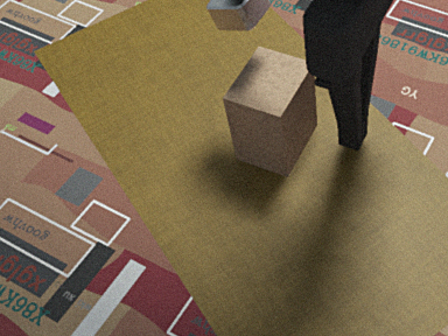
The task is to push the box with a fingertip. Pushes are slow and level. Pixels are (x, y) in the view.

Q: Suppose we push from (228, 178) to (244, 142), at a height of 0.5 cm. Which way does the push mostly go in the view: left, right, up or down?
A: up

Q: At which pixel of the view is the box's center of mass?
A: (273, 112)

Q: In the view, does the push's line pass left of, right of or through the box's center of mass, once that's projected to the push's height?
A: Left of it

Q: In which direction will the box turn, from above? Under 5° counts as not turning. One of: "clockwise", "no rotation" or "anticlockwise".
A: clockwise
